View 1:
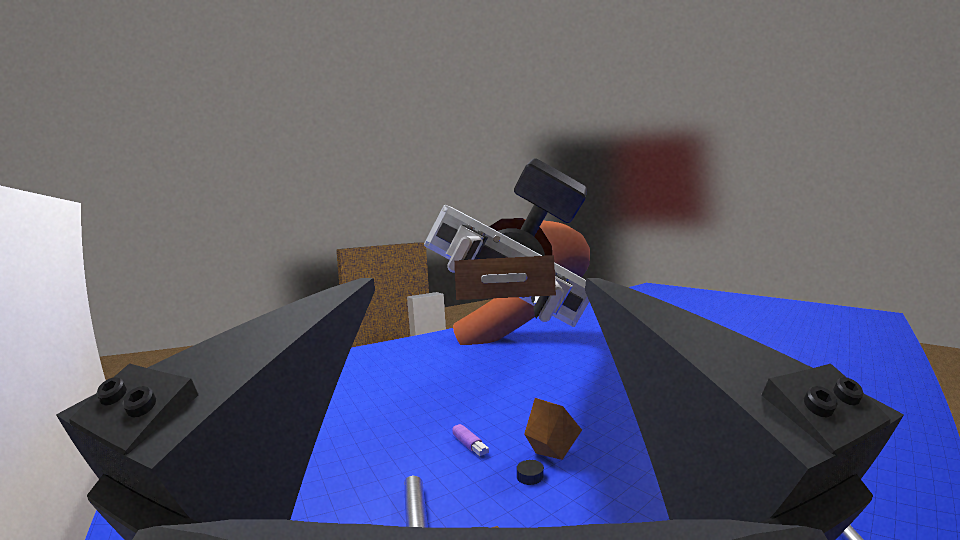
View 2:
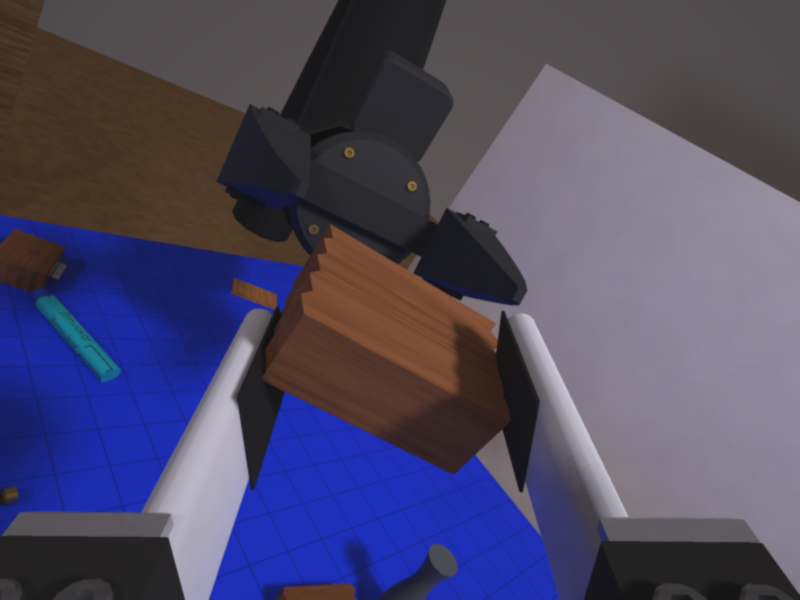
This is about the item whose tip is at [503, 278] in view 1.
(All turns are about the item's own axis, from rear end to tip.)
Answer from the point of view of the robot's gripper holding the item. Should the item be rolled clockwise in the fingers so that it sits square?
No

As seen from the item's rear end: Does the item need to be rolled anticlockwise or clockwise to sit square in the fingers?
Anticlockwise

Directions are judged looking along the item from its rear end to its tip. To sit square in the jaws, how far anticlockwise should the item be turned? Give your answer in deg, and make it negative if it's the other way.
32

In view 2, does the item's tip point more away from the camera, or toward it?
Away

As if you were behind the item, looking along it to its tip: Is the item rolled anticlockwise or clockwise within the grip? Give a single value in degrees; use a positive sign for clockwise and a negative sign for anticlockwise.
32
